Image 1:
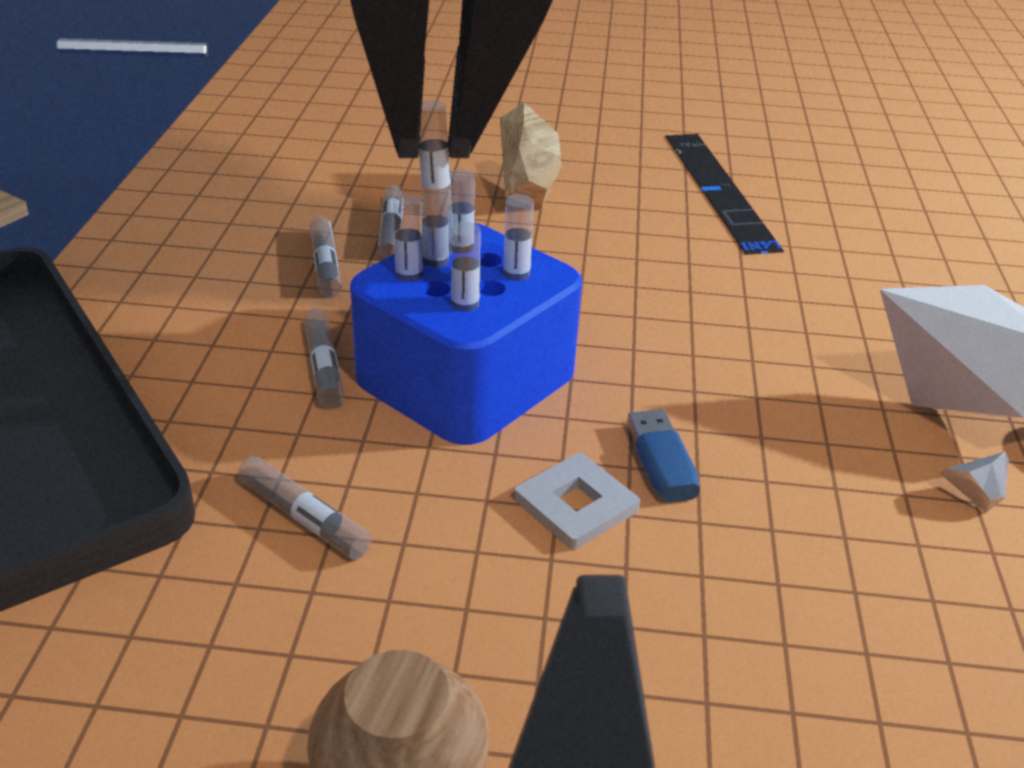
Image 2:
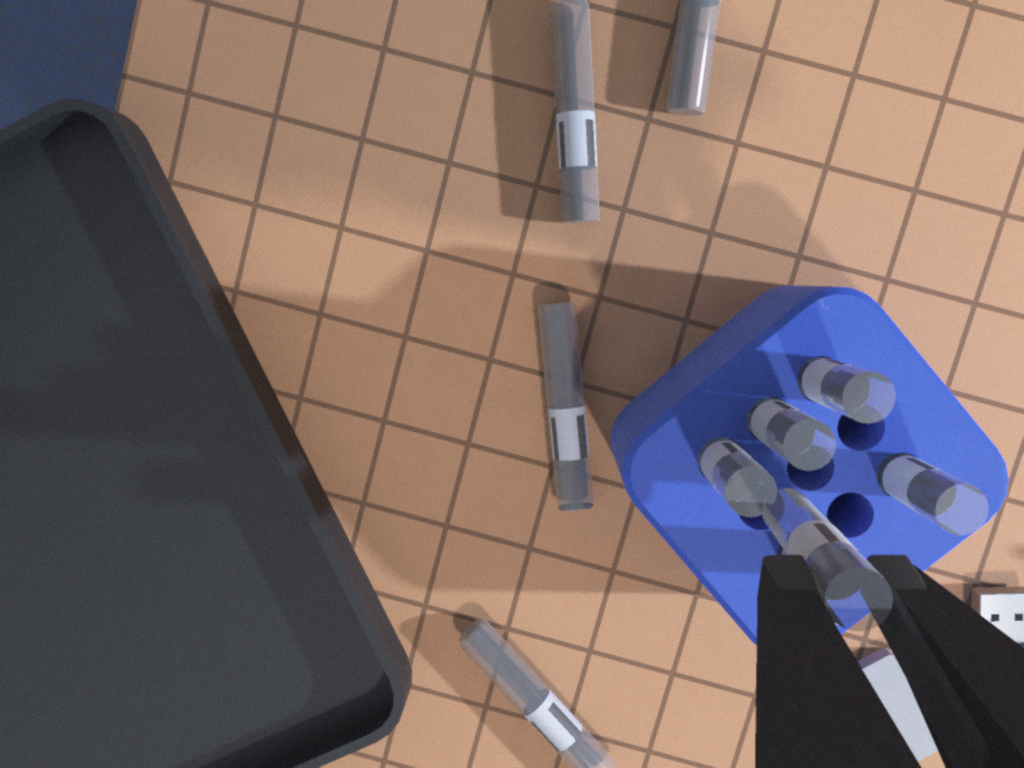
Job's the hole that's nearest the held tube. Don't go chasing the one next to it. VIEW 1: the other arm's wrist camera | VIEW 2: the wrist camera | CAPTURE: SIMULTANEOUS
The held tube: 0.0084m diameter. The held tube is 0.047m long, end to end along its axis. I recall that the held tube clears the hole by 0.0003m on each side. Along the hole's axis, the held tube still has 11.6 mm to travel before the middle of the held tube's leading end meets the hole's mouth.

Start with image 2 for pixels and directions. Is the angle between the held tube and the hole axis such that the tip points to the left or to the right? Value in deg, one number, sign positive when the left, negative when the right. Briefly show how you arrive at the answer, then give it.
Tip at (785, 509)
30 mm back along its center line: (826, 559)
If it were straight, that would be at (837, 561)
The difference has a component of 11.7 px to the left
At about 6.94 px/mm, that's 11.7 / 6.94 = 1.7 mm
Its back end leans asin(1.7 / 30) = 3° that way, so its tip points to the right
Final answer: -3

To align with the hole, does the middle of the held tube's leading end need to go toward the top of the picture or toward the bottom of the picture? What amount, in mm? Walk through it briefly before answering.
Tip at (785, 509), hole at (761, 507)
Gap along the axis ≈ 11.6 mm
Pushed straight in, it lands at (769, 494)
Its miss has a component of 13.0 px toward the top of the picture
Scale that way ≈ 5.11 px/mm
Offset = 13.0 / 5.11 = 2.5 mm
Final answer: down, 2.5 mm

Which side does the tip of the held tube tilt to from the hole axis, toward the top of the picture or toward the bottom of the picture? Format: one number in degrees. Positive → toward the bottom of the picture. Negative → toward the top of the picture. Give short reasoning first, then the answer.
Tip at (785, 509)
30 mm back along its center line: (826, 559)
If it were straight, that would be at (837, 561)
The difference has a component of 1.3 px toward the top of the picture
At about 6.65 px/mm, that's 1.3 / 6.65 = 0.2 mm
Its back end leans asin(0.2 / 30) = 0° that way
Final answer: 0
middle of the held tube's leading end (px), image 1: (440, 251)
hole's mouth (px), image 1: (436, 288)
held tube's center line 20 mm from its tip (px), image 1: (436, 193)
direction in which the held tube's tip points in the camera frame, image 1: [0.02, 0.80, 0.60]
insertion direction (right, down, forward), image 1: [-0.03, 0.80, 0.60]
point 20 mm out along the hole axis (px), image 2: (788, 536)
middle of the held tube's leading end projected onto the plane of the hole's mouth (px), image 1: (440, 284)

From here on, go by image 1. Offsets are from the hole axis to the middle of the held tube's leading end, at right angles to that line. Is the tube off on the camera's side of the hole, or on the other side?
the other side

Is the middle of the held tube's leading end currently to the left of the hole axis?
no
